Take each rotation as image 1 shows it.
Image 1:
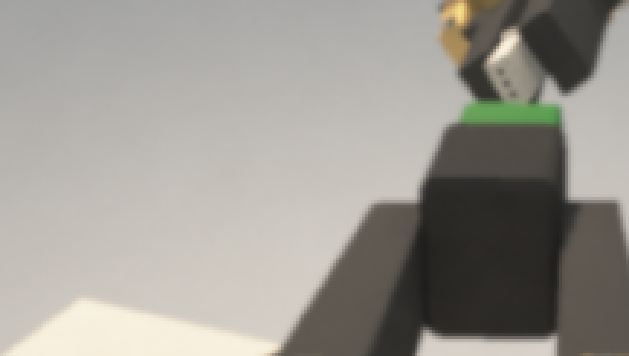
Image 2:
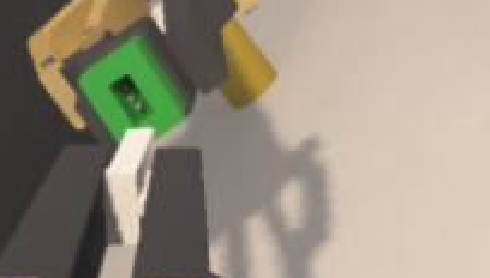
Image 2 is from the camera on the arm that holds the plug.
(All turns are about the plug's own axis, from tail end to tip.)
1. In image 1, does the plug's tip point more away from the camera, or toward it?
toward
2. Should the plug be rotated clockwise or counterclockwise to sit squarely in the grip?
counterclockwise
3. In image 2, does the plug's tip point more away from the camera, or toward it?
away
